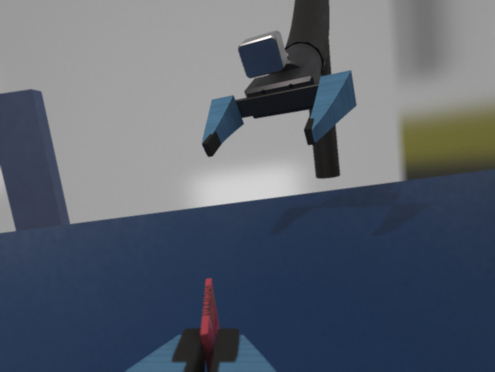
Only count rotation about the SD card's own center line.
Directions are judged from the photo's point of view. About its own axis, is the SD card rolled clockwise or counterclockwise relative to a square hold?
Counterclockwise
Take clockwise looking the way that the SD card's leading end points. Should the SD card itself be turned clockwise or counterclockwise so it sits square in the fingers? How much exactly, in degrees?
7° clockwise
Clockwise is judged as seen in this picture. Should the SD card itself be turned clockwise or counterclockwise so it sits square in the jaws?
Clockwise
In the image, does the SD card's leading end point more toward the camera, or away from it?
Away
